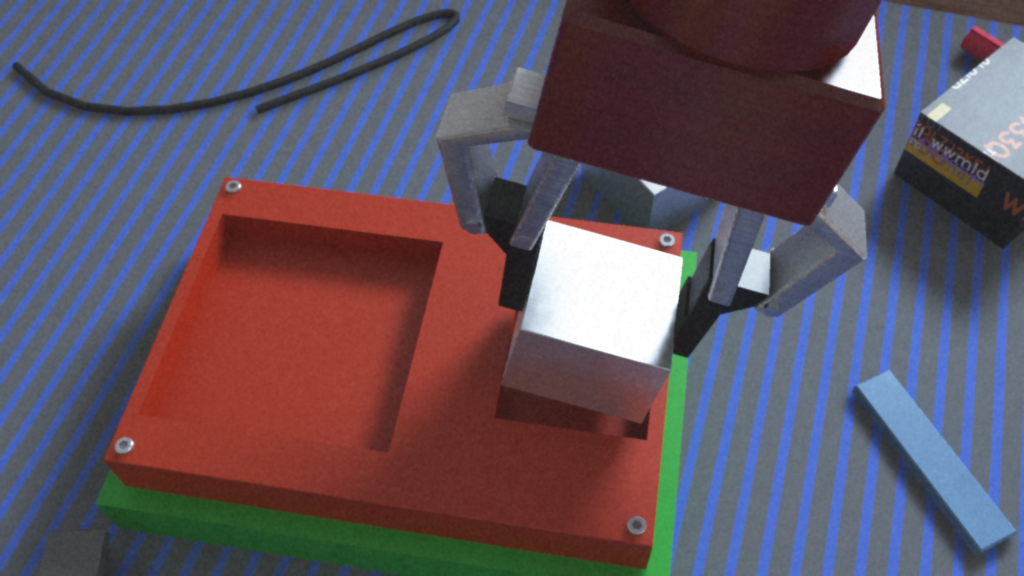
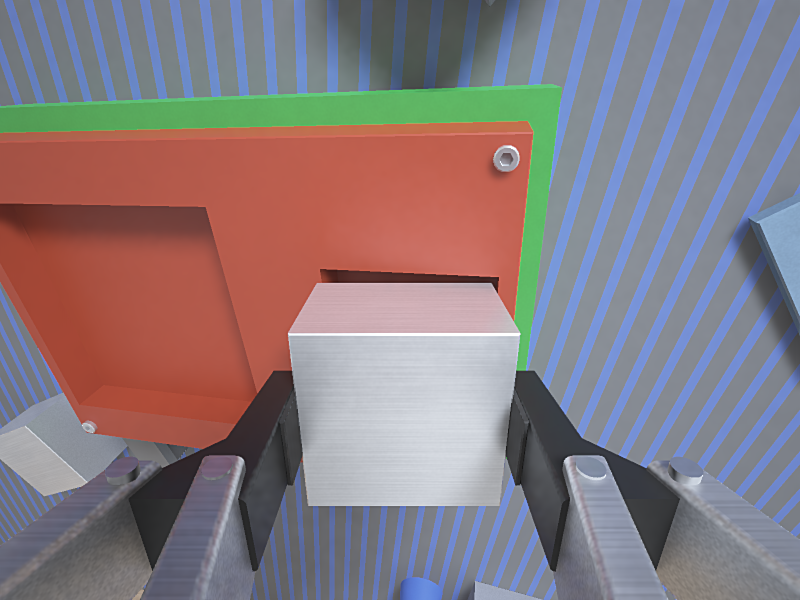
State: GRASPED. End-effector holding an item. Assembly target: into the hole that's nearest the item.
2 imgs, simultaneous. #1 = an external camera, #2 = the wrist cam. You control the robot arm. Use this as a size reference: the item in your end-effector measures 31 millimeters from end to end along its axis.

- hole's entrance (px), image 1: (580, 362)
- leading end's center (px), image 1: (581, 348)
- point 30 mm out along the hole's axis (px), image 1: (583, 315)
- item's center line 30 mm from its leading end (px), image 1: (605, 293)
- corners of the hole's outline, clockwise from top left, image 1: (519, 292), (660, 310), (647, 440), (493, 418)
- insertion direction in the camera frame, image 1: [0.02, 0.56, 0.83]
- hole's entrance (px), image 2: (408, 347)
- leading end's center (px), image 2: (404, 358)
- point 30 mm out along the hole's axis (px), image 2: (386, 418)
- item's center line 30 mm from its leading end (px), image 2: (404, 426)
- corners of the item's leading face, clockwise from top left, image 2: (317, 282), (491, 282), (479, 424), (329, 424)
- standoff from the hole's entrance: 7.5 mm
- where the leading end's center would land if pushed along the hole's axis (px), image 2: (408, 344)
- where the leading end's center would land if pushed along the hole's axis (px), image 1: (580, 359)

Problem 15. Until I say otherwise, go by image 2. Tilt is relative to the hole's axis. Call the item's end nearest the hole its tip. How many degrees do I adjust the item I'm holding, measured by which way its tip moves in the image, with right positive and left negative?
9°

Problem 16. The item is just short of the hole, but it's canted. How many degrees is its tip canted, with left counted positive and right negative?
+9°

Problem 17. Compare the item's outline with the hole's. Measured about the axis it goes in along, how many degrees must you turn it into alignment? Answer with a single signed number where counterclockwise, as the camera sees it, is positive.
+2 degrees

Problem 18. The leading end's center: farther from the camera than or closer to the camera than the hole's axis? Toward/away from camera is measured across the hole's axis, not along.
closer

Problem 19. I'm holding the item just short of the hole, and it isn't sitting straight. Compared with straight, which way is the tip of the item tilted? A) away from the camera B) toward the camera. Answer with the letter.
A
